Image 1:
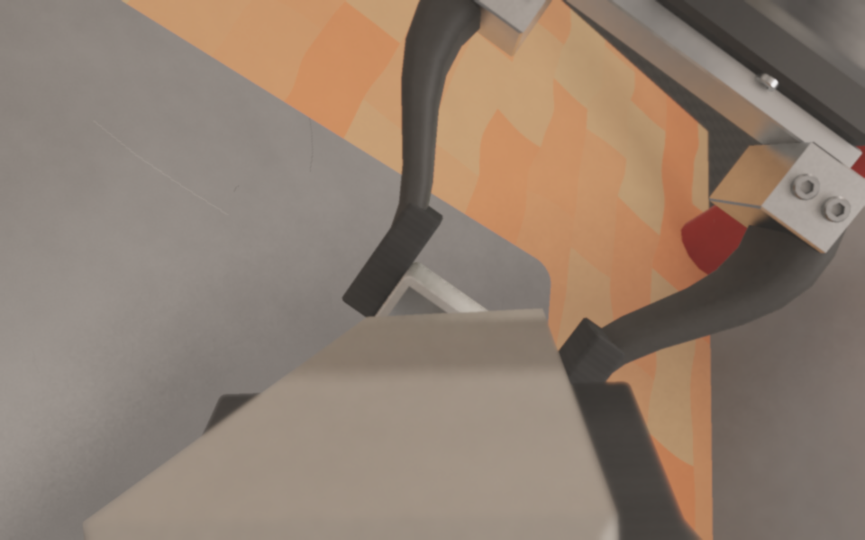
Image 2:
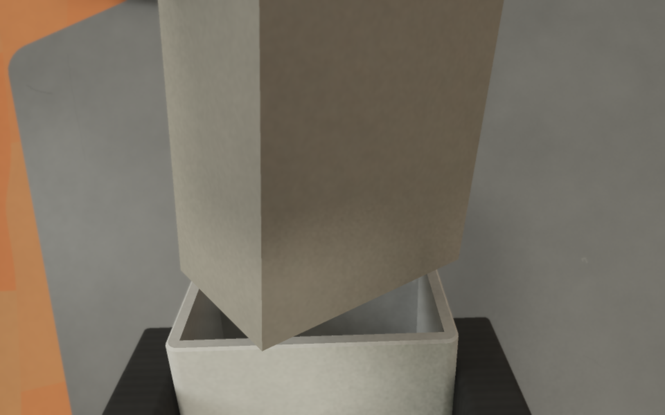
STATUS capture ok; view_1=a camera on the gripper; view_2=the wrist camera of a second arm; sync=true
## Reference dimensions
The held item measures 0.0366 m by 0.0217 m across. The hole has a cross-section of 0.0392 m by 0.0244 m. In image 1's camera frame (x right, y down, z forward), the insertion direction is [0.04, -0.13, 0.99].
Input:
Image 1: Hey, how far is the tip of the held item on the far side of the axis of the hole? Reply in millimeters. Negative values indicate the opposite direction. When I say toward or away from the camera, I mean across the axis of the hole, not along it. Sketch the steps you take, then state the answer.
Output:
Image 1: tip at (456, 363), hole at (450, 380)
Image 2: tip at (324, 271), hole at (313, 289)
Let g be the gap along the axis, d the offset away from image 1's camera, and s the offset to the right in image 1
s ≈ 1.3 mm
In image 1 it looks -3.8 mm out along the axis: 0.28 g + 0.96 d - 0.01 s = -3.8
In image 2 it looks 2.7 mm out along the axis: 0.83 g + 0.49 d - 0.28 s = 2.7
Solving: g = 7.3 mm, d = -6.1 mm
=> -6.1
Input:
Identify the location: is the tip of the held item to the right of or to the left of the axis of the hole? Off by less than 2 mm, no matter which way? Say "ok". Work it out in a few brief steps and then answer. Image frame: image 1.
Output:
Tip at (456, 363), hole at (450, 380)
Gap along the axis ≈ 7.2 mm
Pushed straight in, it lands at (457, 354)
Its miss has a component of 6.0 px right
Scale that way ≈ 4.54 px/mm
Offset = 6.0 / 4.54 = 1.3 mm
=> ok
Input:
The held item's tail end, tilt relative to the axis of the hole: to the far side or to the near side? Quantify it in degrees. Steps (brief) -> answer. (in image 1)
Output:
Tip at (456, 363)
50 mm back along its center line: (431, 437)
If it were straight, that would be at (455, 456)
The difference has a component of 17.8 px to the near side
At about 6.82 px/mm, that's 17.8 / 6.82 = 2.6 mm
Its tail end leans asin(2.6 / 50) = 3° that way, so its tip points to the far side
=> Near side, 3 degrees
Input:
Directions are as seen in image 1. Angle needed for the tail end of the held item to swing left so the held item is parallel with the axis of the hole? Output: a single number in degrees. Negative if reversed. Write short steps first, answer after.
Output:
Tip at (456, 363)
50 mm back along its center line: (431, 437)
If it were straight, that would be at (455, 456)
The difference has a component of 24.5 px left
At about 7.14 px/mm, that's 24.5 / 7.14 = 3.4 mm
Its tail end leans asin(3.4 / 50) = 4° that way, so its tip points right
=> -4
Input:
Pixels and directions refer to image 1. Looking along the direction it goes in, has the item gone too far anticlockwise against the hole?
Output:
Yes
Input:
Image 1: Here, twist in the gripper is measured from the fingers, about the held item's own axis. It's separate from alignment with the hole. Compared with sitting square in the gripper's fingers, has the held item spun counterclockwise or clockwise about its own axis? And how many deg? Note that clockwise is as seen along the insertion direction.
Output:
Counterclockwise, 1 degree
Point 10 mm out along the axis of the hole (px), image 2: (310, 237)
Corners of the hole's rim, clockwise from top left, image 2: (211, 256), (419, 249), (444, 331), (179, 340)
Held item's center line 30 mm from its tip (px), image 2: (334, 74)
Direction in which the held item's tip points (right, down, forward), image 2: [-0.05, 0.90, 0.44]
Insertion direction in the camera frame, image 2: [0.04, 0.90, 0.43]
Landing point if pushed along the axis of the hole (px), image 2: (326, 309)
